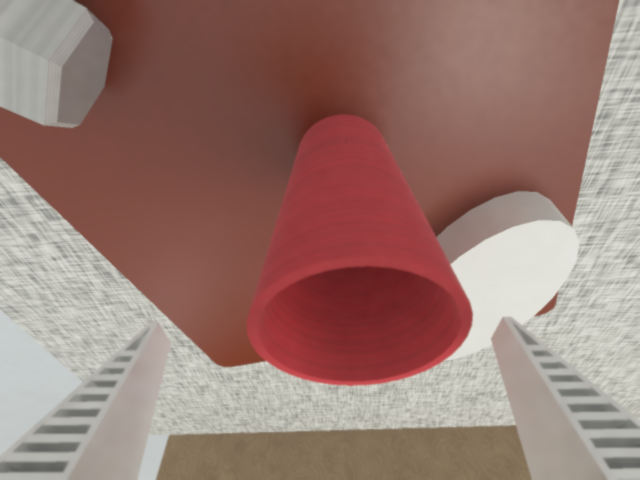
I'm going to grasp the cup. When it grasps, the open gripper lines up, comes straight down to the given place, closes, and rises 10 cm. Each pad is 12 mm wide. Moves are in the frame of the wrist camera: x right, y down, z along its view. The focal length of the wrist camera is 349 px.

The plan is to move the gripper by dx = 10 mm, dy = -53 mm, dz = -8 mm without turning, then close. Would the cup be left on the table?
Yes.

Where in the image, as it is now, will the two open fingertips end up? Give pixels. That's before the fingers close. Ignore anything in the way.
[186, 168] and [544, 159]

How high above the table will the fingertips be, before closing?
84 mm

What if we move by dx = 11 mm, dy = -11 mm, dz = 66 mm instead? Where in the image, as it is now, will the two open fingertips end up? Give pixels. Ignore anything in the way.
[243, 277] and [453, 273]

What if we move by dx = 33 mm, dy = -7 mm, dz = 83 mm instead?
[287, 280] and [479, 277]

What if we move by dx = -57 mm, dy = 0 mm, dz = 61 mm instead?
[106, 300] and [320, 297]

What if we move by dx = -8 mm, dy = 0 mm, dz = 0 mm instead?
[140, 332] and [471, 328]

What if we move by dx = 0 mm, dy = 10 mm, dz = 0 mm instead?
[165, 363] and [496, 359]

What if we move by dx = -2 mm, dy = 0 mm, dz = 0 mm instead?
[158, 332] and [489, 328]
